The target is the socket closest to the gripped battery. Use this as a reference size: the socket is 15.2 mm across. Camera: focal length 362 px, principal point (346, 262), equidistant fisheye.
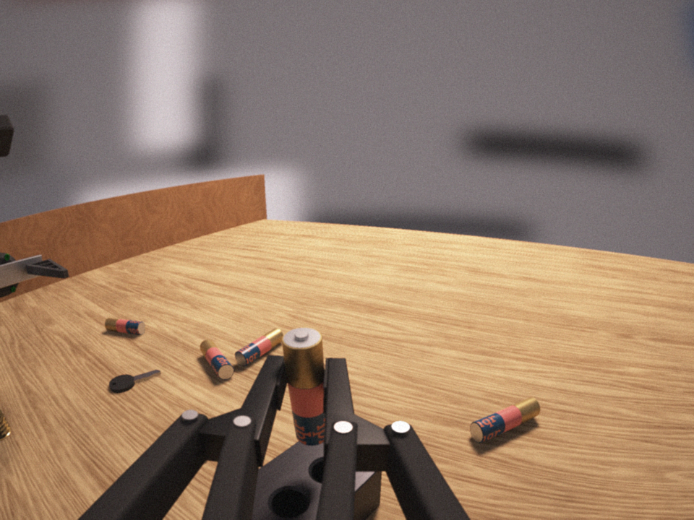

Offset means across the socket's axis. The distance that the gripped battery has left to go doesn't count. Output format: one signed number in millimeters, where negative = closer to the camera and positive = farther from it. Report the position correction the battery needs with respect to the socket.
-3.7

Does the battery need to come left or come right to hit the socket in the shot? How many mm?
Right, 5.1 mm

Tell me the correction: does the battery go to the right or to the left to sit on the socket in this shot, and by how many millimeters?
To the right, 5.1 millimeters

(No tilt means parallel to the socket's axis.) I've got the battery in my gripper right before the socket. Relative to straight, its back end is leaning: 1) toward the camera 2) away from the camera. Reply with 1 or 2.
1

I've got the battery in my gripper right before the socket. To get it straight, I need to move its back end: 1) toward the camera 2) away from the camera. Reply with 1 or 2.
2
